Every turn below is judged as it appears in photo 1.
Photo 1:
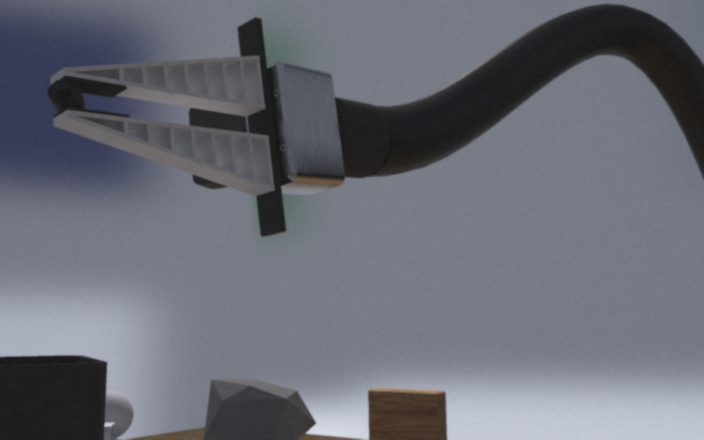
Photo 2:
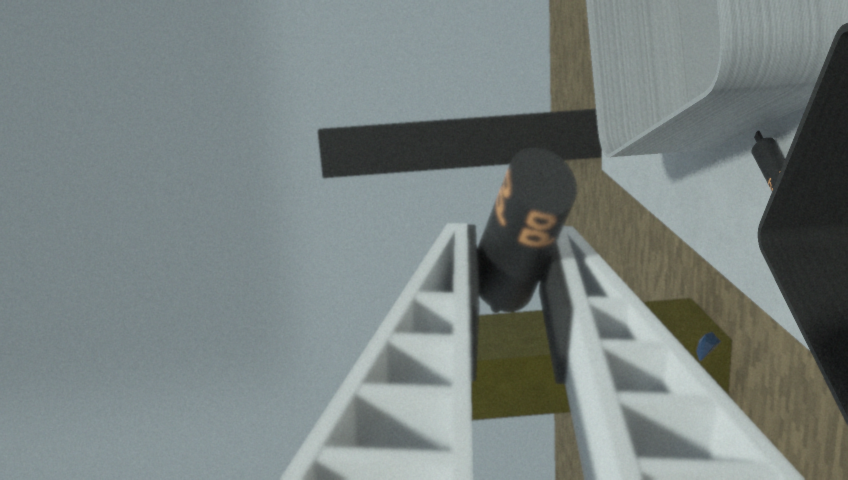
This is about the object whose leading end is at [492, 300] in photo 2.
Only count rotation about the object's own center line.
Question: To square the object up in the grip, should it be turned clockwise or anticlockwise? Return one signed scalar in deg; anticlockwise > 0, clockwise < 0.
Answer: 16
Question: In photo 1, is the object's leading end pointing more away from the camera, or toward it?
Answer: Toward
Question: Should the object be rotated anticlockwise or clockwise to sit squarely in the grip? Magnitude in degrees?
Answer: Anticlockwise, 16°
